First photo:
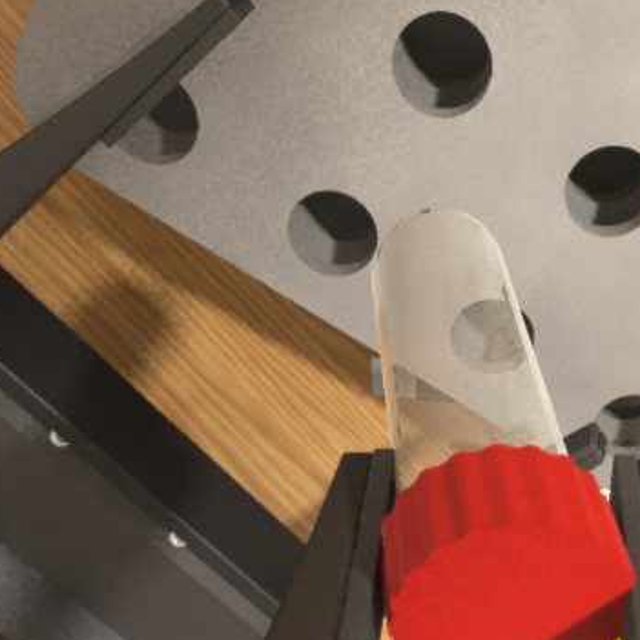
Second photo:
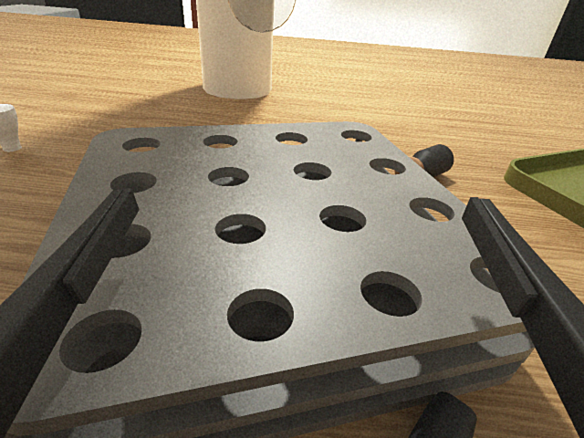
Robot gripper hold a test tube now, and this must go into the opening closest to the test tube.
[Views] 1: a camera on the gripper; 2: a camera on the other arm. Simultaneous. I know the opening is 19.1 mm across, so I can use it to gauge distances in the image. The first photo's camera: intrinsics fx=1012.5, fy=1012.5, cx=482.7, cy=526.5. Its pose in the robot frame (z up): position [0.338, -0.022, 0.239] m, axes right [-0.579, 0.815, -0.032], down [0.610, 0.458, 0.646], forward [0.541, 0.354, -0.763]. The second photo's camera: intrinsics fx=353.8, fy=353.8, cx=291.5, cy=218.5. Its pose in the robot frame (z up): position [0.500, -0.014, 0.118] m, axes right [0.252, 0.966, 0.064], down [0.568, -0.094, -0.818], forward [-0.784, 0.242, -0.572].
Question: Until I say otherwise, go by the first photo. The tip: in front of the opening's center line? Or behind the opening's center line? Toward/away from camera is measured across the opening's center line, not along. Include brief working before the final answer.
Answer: The first photo: tip at (431, 247), opening at (442, 66)
The second photo: tip at (256, 31), opening at (240, 228)
Let g be the gap along the axis, d the offset away from the first photo's camera, and s the offset to the right in the first photo
s ≈ 3.6 mm
In the first photo it looks 23.0 mm out along the axis: 0.28 g + 0.96 d - 0.03 s = 23.0
In the second photo it looks 52.3 mm out along the axis: 0.8 g - 0.51 d + 0.3 s = 52.3
Solving: g = 66.9 mm, d = 4.6 mm
Answer: behind

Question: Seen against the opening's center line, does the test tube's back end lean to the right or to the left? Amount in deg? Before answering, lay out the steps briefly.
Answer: Tip at (431, 247)
50 mm back along its center line: (480, 464)
If it were straight, that would be at (397, 457)
The difference has a component of 82.5 px to the right
At about 9.59 px/mm, that's 82.5 / 9.59 = 8.6 mm
Its back end leans asin(8.6 / 50) = 10° that way, so its tip points to the left
Answer: 10° right
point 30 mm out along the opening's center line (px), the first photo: (430, 120)
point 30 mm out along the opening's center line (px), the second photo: (239, 154)
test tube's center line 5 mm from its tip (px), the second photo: (259, 9)
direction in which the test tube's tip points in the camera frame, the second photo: [-0.19, 0.86, 0.47]
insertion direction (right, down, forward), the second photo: [-0.06, 0.82, 0.57]
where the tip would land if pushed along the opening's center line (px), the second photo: (255, 231)
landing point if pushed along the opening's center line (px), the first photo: (456, 95)

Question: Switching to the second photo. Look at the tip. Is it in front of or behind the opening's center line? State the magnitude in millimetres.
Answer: 2.0 mm in front

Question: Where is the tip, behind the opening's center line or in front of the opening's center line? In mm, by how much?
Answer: 2.0 mm in front
